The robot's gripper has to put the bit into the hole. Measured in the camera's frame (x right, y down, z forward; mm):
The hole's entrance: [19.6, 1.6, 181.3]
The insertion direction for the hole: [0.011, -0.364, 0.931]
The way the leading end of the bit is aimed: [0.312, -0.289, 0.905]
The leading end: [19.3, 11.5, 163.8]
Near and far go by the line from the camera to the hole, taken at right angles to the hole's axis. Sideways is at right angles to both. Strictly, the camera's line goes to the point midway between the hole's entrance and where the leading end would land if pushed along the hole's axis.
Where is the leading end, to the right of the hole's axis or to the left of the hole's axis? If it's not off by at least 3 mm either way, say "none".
none
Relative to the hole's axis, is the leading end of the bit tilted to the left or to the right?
Right
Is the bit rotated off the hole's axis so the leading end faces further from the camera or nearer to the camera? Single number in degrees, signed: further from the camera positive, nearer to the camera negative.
8
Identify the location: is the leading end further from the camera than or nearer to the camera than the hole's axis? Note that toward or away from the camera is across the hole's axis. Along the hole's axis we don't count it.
Further
